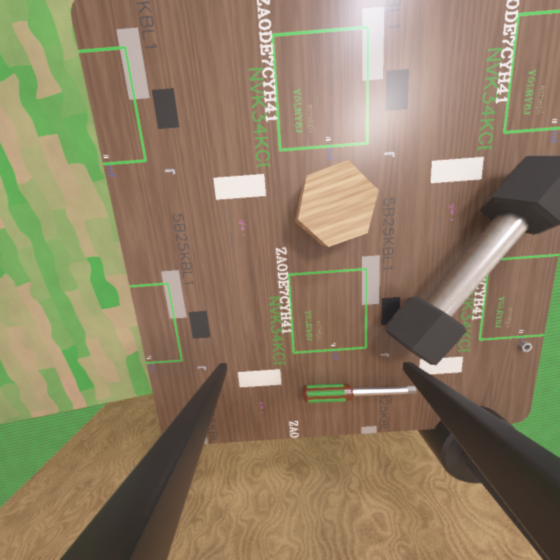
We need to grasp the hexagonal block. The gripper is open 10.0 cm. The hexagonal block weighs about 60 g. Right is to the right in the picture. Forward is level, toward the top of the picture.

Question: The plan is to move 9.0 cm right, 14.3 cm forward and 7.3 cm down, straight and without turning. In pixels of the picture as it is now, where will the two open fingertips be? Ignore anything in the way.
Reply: (358, 141) and (488, 141)

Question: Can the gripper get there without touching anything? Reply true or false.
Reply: true

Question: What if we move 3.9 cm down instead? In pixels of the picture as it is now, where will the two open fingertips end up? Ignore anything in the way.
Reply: (239, 335) and (374, 335)

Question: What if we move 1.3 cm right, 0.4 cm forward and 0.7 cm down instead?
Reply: (251, 353) and (418, 353)

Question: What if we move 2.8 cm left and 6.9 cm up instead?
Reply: (58, 521) and (439, 518)

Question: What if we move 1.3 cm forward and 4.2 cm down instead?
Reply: (239, 316) and (373, 316)

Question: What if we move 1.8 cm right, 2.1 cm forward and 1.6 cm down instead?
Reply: (260, 321) and (420, 320)

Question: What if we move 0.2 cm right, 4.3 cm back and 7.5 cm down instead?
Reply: (250, 360) and (356, 360)

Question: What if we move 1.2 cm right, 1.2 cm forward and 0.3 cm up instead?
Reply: (247, 349) and (429, 348)
